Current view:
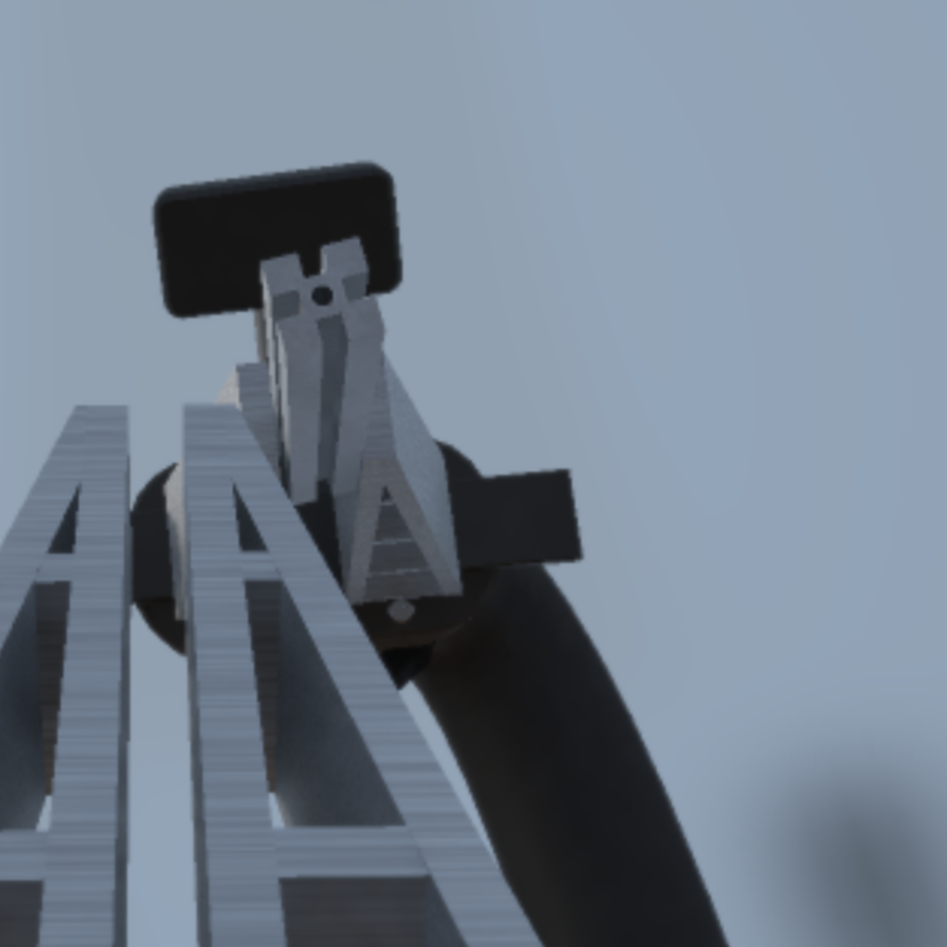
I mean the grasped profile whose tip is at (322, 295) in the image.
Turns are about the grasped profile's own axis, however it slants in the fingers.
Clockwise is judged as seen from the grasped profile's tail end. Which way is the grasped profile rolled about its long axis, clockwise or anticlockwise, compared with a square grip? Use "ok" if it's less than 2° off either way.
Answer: Clockwise
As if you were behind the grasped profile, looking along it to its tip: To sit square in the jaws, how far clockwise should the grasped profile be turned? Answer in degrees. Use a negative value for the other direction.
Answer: -9
